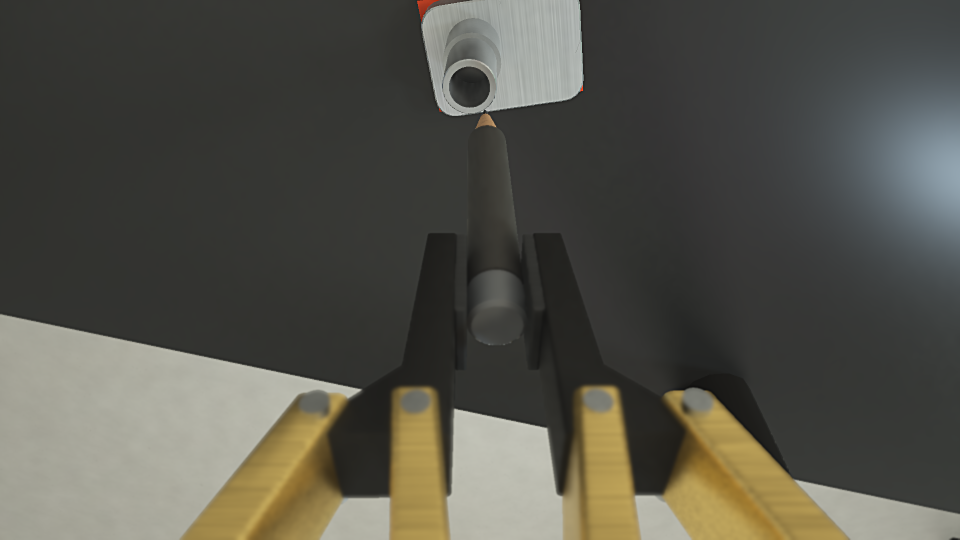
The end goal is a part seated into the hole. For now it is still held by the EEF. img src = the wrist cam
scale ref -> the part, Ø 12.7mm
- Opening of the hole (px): x=469, y=87
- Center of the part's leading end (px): x=485, y=111
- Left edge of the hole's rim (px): x=448, y=86
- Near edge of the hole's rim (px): x=470, y=66
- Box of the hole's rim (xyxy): [448, 66, 490, 107]
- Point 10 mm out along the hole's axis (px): x=468, y=96
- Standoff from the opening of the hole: 12 mm
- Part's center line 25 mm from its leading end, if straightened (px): x=484, y=138
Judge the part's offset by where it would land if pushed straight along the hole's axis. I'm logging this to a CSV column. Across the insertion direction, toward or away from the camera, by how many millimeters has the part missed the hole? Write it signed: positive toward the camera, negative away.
-5
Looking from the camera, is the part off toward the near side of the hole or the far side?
Far side
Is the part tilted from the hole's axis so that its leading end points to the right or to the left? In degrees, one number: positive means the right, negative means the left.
-2
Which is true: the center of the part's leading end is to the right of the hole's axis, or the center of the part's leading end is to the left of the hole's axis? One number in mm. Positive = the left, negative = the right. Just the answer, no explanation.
-6
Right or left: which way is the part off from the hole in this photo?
It's off to the right.
